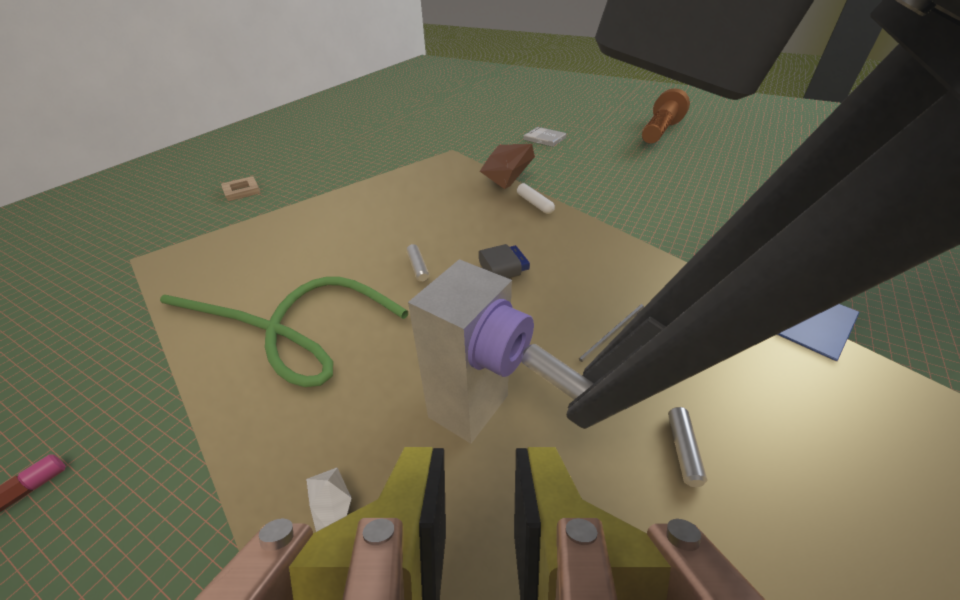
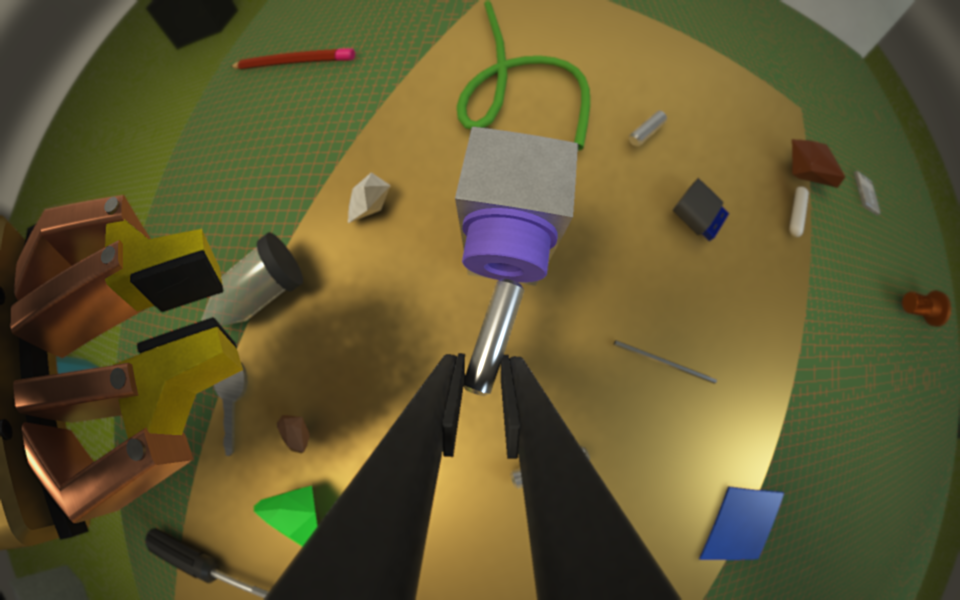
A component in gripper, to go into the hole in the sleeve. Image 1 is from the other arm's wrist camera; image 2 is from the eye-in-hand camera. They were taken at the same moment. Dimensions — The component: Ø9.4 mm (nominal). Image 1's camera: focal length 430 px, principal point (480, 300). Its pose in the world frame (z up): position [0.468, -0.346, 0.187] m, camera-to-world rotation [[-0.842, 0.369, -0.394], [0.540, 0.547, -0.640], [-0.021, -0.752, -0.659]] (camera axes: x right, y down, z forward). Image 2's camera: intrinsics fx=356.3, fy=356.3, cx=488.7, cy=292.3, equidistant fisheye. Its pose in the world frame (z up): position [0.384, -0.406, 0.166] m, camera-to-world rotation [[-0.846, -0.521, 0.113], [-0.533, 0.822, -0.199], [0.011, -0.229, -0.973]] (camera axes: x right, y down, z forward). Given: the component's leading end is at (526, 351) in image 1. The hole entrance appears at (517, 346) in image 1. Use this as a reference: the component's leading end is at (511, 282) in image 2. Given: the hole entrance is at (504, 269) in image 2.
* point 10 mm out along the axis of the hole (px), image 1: (540, 357)
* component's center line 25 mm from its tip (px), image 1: (578, 388)
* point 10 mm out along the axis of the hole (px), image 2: (499, 301)
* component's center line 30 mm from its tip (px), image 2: (481, 372)
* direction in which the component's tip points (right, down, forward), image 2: [0.31, -0.94, 0.16]
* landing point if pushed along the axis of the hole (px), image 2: (512, 275)
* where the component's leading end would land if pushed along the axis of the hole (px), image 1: (521, 349)

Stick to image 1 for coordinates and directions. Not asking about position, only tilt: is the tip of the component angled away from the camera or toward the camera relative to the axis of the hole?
away

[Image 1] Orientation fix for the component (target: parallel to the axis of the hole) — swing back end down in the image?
no

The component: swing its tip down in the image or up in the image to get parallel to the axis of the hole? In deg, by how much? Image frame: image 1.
down, 9°

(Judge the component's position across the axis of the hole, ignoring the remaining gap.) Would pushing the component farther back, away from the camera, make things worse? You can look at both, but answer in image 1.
Yes

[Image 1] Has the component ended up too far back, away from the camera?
Yes

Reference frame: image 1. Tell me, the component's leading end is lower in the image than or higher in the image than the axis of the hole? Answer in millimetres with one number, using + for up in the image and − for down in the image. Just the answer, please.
0

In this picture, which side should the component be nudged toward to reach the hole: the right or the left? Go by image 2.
It should be nudged toward the left.

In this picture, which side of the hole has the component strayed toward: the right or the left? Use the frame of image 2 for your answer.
It has strayed toward the right.
